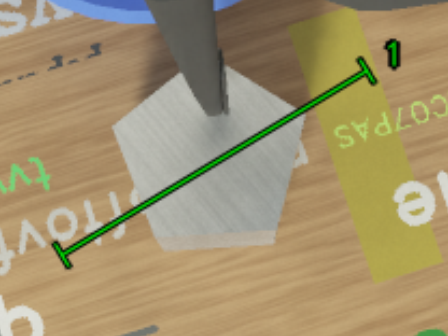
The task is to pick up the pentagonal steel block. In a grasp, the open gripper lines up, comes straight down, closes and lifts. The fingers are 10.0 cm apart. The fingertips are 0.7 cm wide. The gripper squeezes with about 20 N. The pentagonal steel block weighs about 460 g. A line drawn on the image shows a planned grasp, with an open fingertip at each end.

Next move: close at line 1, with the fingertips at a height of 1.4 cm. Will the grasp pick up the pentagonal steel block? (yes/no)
yes
